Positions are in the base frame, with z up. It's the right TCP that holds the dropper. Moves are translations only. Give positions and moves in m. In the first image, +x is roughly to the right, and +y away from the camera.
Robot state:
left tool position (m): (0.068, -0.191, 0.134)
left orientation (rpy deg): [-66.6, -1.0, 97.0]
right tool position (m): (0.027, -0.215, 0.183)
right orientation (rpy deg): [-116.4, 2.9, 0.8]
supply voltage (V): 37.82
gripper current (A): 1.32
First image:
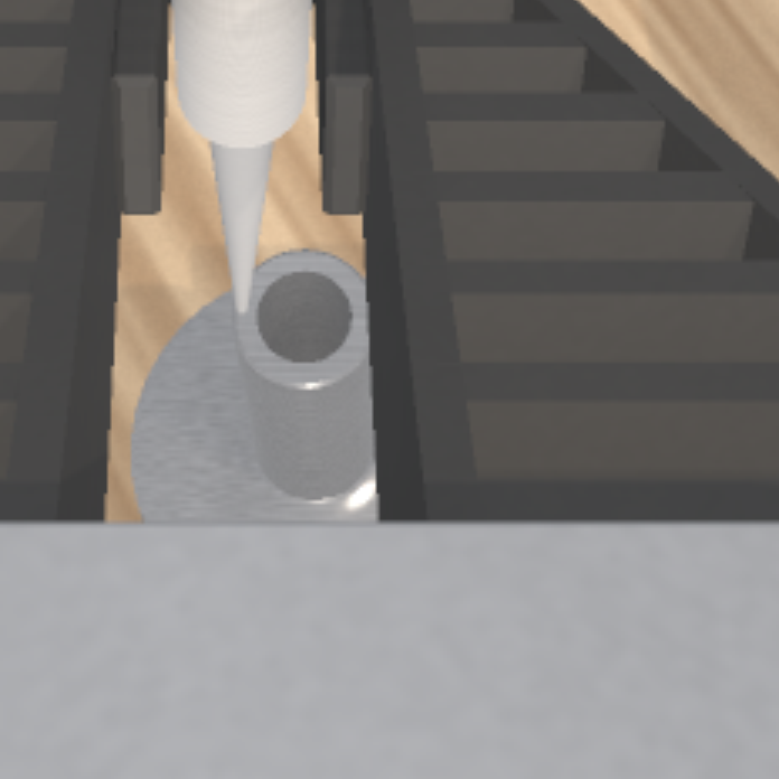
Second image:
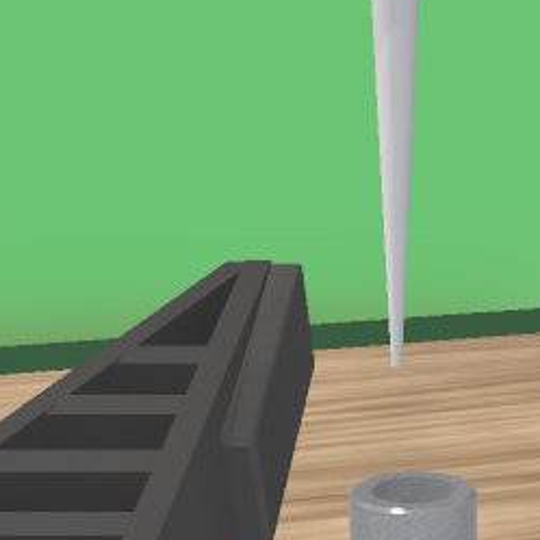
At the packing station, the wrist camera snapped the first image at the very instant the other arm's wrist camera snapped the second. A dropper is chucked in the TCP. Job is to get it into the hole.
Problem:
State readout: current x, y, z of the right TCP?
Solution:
(0.027, -0.215, 0.183)
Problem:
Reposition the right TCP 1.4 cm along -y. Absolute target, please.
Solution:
(0.027, -0.229, 0.183)
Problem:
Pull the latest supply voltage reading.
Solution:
37.82 V
